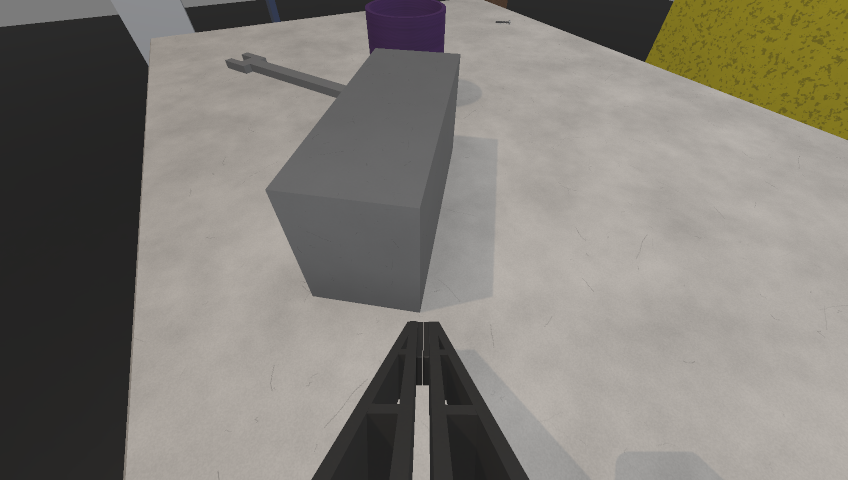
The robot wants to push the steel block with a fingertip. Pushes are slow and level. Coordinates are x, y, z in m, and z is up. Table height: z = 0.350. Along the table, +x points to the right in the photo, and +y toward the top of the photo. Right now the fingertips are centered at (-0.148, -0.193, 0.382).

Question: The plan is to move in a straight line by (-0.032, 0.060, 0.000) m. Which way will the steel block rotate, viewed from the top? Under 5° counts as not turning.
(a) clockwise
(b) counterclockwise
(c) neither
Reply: a

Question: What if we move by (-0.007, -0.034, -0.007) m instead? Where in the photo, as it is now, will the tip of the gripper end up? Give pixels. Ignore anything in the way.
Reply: (402, 430)

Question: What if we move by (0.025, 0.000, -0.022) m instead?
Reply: (476, 355)

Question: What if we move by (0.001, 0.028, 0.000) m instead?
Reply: (425, 277)
